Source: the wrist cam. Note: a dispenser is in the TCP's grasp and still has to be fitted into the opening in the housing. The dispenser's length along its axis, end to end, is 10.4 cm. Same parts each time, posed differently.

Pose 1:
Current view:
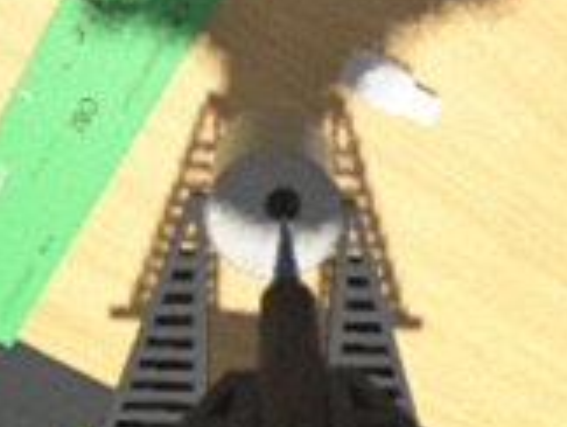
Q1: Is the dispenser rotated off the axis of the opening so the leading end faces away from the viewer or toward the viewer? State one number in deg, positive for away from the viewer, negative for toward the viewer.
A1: 0

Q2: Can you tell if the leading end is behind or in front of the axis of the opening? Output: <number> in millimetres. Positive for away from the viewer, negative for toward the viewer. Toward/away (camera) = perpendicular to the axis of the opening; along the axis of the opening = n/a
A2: 0.0

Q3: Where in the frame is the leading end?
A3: [283, 219]

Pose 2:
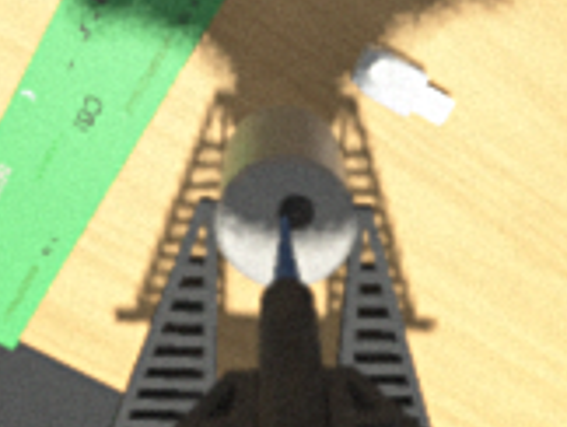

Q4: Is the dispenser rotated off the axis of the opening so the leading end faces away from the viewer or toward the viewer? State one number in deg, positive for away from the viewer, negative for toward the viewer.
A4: 1

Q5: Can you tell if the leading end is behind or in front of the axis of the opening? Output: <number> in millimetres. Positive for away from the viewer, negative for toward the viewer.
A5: 0.5

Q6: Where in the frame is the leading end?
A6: [283, 219]
